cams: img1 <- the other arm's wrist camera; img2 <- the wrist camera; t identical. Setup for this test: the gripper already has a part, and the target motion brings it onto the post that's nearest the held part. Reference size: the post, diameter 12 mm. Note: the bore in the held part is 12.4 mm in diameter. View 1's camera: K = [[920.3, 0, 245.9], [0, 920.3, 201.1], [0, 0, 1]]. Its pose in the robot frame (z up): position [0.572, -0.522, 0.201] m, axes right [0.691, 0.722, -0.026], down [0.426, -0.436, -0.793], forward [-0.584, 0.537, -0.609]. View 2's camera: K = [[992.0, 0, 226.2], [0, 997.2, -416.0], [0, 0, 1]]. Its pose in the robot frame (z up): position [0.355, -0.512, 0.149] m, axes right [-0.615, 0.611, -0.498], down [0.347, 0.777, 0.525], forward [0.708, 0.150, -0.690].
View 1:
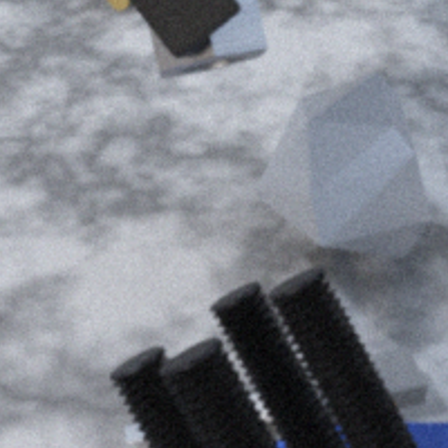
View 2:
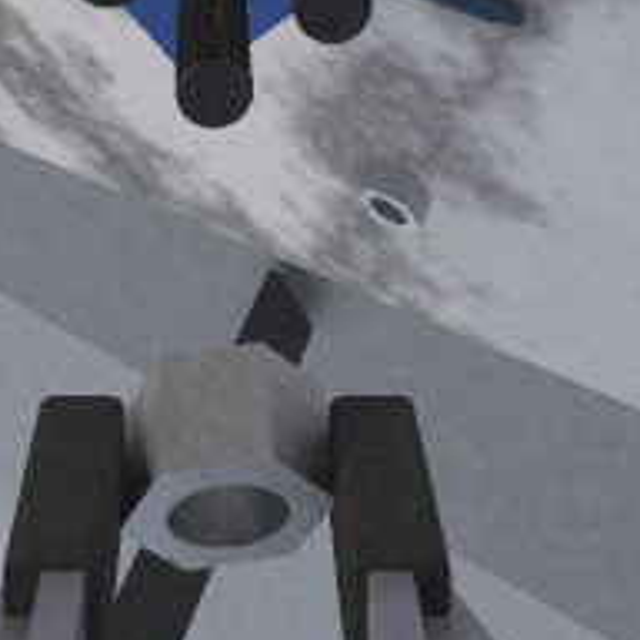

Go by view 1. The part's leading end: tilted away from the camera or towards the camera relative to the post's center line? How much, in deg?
towards, 1°
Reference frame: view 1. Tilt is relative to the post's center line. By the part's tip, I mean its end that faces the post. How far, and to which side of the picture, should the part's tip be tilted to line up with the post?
15° to the right
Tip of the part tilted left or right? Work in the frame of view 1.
Left
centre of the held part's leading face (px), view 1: (212, 65)
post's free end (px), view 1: (294, 281)
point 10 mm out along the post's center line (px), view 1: (268, 233)
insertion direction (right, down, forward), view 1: [0.47, 0.88, 0.08]
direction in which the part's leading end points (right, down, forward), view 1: [0.22, 0.97, 0.06]
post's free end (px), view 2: (214, 95)
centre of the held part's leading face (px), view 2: (222, 397)
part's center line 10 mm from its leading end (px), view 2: (228, 514)
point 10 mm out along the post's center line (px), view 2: (215, 144)
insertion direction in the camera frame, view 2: [-0.03, -0.17, 0.99]
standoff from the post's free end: 41 mm
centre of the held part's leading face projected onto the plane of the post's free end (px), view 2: (216, 128)
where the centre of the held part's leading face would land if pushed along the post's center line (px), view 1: (320, 267)
